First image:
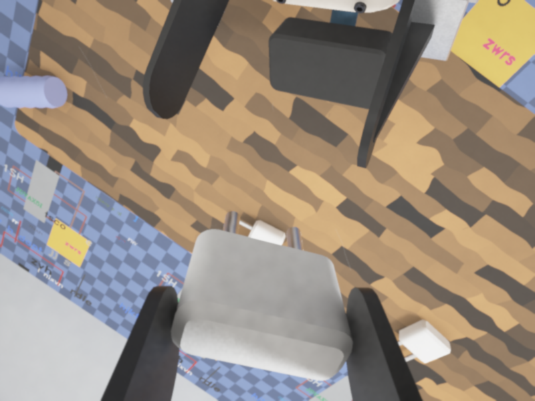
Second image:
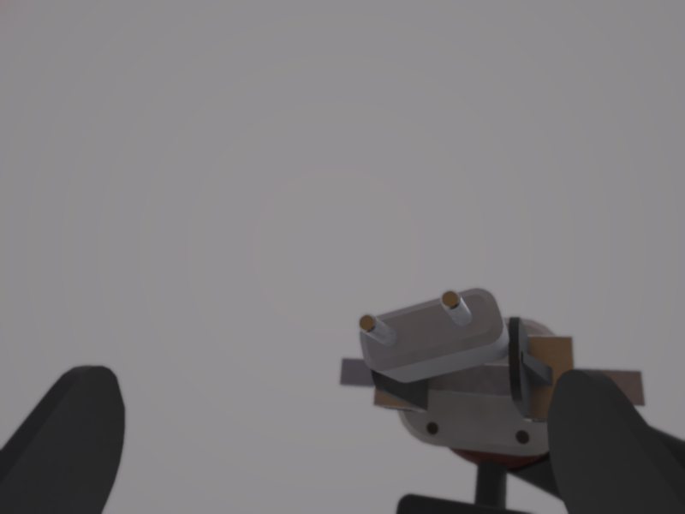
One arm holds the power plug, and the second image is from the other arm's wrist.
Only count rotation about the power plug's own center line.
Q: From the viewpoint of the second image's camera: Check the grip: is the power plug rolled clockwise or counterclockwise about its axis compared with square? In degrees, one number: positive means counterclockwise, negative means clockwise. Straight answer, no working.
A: 16.1
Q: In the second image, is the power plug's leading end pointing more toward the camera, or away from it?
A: Toward
